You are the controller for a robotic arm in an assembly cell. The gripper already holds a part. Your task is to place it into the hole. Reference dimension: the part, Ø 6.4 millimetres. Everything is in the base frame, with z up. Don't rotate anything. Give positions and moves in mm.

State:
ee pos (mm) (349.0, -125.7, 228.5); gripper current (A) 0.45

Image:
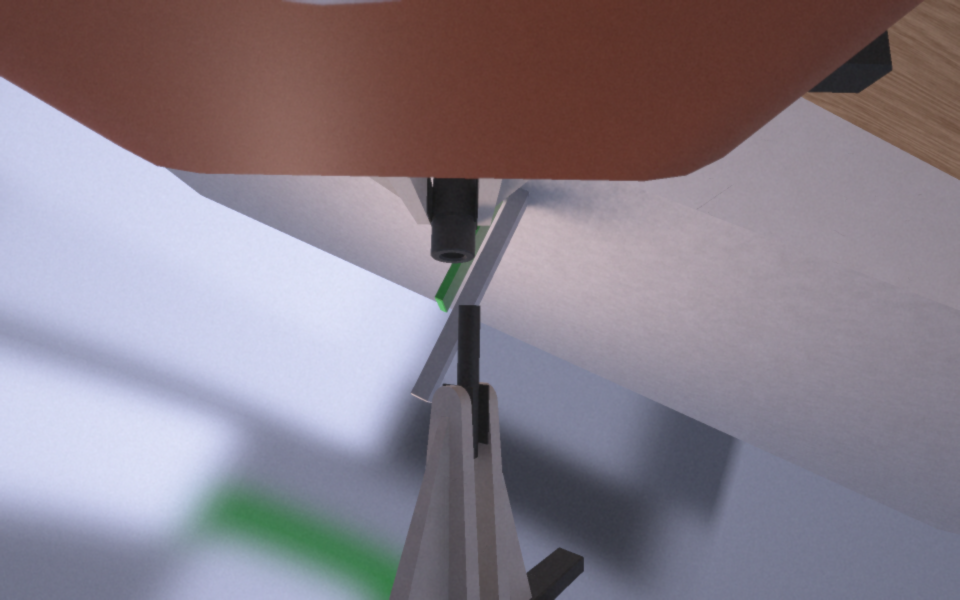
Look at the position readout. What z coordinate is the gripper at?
228.5
